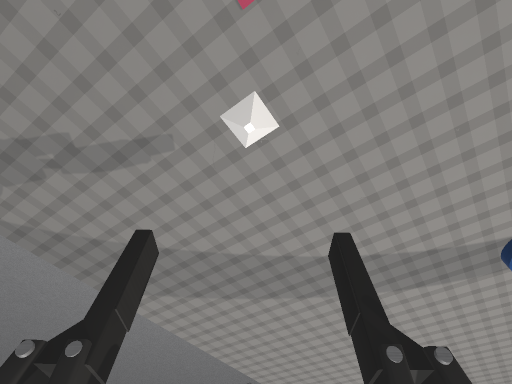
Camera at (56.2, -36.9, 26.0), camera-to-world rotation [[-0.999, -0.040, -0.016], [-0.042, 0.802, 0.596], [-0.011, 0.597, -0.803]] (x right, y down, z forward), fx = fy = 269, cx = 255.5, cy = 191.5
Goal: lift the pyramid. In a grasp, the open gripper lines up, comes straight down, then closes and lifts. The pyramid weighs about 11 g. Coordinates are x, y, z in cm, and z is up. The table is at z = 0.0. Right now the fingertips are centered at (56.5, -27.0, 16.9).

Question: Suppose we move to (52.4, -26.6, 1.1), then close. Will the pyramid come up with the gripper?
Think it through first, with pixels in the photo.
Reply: Open fingertips: (248, 126) and (336, 127)
Their height above the table: 1.1 cm
Way in: a finger hits the pyramid at (248, 132).
Answer: No

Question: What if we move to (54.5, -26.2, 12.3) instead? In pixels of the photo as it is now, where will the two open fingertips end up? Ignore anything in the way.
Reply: (211, 198) and (343, 200)

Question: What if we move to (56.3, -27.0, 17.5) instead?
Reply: (154, 251) and (336, 253)
